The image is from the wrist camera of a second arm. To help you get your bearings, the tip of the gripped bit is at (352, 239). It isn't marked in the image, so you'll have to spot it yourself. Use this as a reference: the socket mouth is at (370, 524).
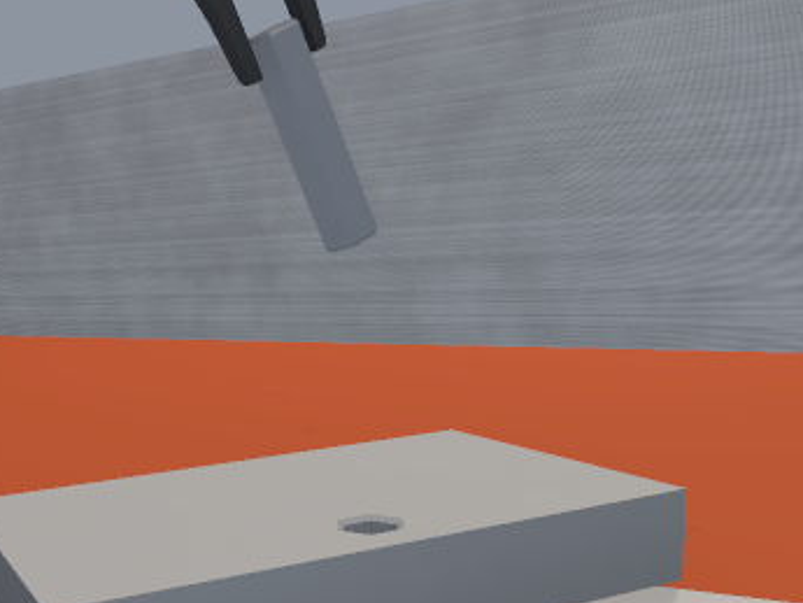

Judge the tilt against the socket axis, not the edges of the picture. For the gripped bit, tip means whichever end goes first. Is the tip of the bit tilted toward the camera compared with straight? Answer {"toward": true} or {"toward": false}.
{"toward": false}
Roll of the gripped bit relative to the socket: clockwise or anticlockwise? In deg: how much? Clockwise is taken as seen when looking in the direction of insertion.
0°
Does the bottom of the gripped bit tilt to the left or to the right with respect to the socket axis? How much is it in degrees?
right, 19°
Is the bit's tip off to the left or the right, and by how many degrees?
The right, 19°
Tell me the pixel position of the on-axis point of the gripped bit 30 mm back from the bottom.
(273, 39)
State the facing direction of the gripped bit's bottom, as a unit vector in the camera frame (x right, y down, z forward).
[0.40, 0.82, 0.41]
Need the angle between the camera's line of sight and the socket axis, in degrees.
74°
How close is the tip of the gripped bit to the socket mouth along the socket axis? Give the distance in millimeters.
44.1 mm
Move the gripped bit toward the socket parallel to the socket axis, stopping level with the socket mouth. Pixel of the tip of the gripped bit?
(360, 524)
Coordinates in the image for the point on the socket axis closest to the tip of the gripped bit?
(362, 239)
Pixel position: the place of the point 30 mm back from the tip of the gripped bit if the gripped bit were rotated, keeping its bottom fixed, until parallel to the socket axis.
(346, 23)
